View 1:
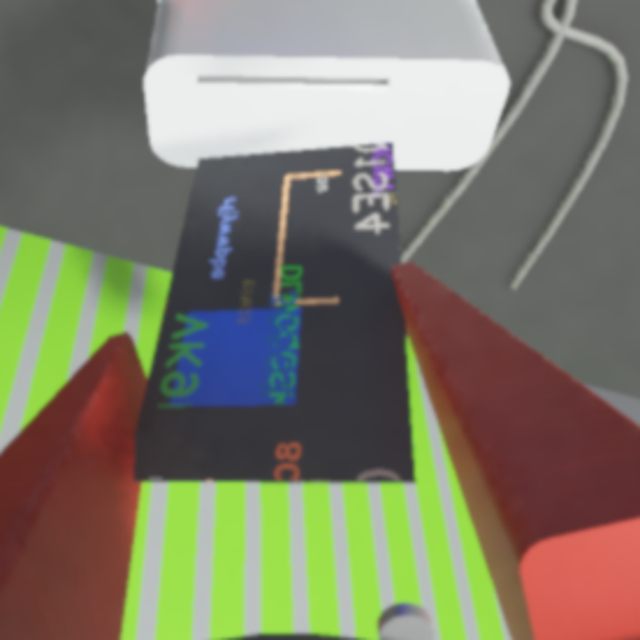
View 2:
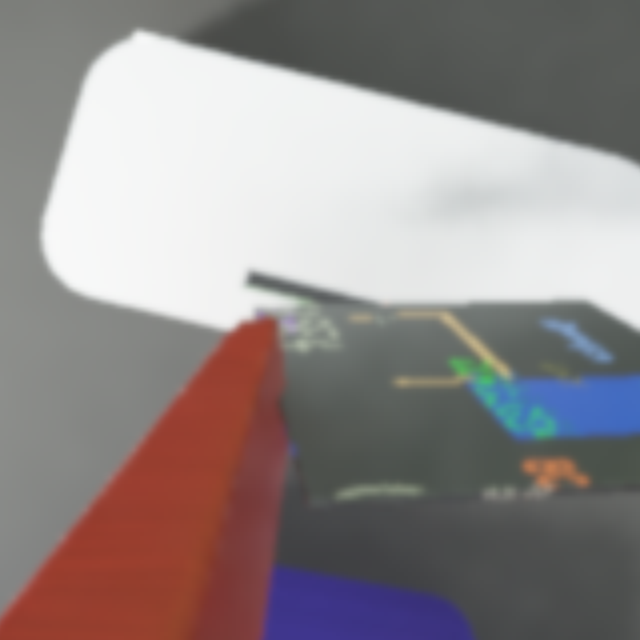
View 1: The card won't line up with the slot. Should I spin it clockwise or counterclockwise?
Spin it 14° clockwise.
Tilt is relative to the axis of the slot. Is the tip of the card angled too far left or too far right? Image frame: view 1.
Too far right
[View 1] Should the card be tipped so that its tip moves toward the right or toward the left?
Its tip should move toward the left.
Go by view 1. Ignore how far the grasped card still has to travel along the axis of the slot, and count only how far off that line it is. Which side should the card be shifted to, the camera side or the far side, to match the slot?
The camera side, 6 mm.
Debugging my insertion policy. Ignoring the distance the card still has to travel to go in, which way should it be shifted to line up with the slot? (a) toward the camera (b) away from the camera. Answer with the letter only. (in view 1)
a
